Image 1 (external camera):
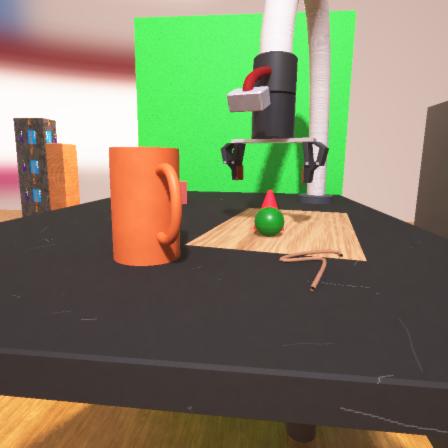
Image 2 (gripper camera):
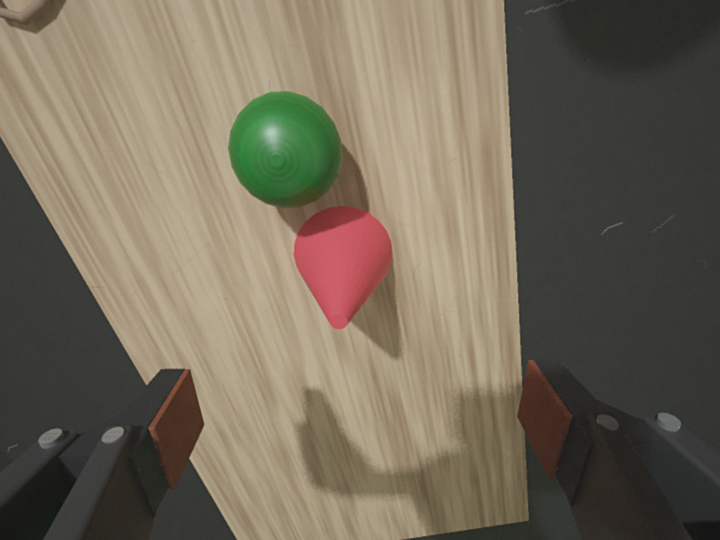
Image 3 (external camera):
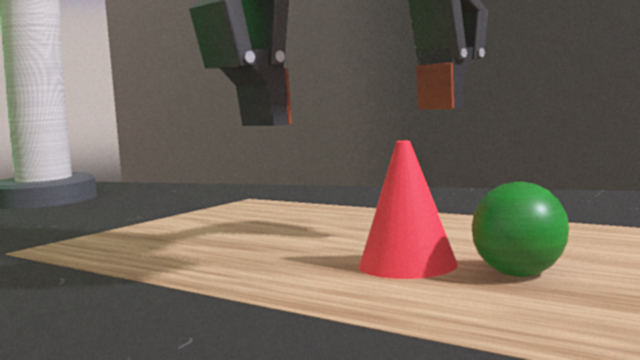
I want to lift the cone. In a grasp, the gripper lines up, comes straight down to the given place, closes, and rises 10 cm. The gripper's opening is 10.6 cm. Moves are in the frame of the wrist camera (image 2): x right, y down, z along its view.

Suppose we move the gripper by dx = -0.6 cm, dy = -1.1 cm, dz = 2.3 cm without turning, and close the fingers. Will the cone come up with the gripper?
No.

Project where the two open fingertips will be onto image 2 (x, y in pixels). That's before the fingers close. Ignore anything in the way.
(209, 348) and (481, 341)

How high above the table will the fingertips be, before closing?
4.7 cm

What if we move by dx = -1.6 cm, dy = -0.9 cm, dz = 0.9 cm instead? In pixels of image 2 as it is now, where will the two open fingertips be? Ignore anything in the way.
(162, 364) and (464, 357)

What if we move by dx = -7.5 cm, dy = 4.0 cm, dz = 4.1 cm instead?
(66, 456) and (309, 450)

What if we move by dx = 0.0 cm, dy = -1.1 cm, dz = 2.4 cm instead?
(224, 348) and (495, 341)
